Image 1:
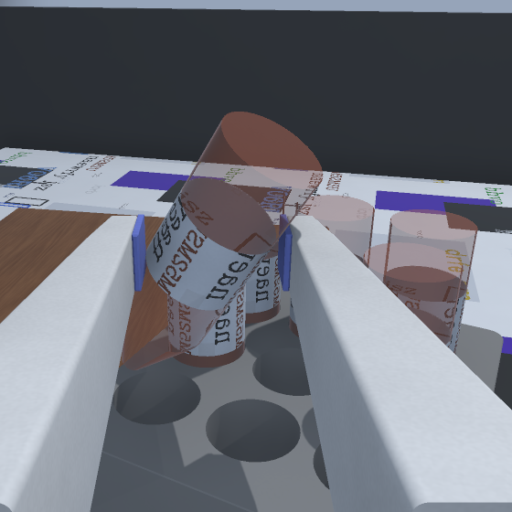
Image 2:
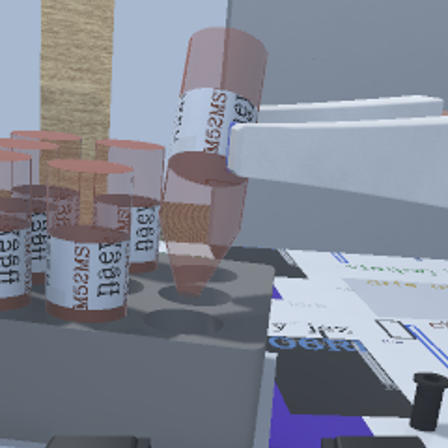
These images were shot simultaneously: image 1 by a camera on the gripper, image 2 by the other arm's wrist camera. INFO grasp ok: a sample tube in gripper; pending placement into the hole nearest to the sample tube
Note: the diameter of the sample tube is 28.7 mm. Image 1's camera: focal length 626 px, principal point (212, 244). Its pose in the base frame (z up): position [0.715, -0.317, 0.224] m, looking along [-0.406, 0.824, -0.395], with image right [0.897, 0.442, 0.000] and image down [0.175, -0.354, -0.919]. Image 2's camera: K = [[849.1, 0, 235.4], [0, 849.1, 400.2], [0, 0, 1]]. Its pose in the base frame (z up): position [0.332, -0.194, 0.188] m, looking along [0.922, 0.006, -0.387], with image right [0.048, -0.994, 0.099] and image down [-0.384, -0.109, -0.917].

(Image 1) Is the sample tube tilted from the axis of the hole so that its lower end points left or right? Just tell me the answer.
Left

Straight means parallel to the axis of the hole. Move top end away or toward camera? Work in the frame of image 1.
away

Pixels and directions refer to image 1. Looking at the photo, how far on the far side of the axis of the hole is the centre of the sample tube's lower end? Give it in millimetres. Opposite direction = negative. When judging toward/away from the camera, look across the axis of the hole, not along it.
3
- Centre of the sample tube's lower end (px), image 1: (132, 361)
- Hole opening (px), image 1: (157, 395)
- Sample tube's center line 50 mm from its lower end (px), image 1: (198, 260)
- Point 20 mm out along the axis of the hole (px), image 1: (154, 344)
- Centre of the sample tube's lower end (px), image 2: (187, 294)
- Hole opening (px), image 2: (183, 321)
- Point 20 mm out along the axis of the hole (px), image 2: (187, 266)
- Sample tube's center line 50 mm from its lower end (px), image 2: (210, 158)
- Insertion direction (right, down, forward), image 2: [-0.10, 0.92, 0.39]
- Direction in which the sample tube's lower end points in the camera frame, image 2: [-0.15, 0.98, -0.15]
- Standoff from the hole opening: 12 mm
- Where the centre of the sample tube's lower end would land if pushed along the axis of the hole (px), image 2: (185, 328)
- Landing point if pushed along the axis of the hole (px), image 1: (134, 391)
